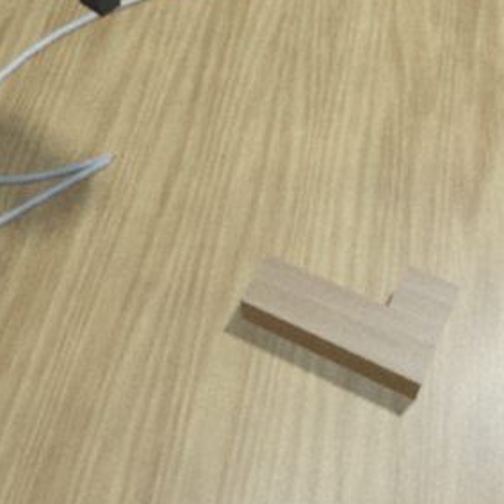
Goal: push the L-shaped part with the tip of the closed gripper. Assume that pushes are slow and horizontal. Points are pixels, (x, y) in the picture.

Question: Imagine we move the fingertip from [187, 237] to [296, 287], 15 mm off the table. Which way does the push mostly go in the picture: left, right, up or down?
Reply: right

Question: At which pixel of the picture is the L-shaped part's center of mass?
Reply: [357, 320]

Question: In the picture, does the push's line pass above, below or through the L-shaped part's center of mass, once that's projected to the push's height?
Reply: Through it

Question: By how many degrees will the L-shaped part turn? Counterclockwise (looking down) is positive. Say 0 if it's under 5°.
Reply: 0
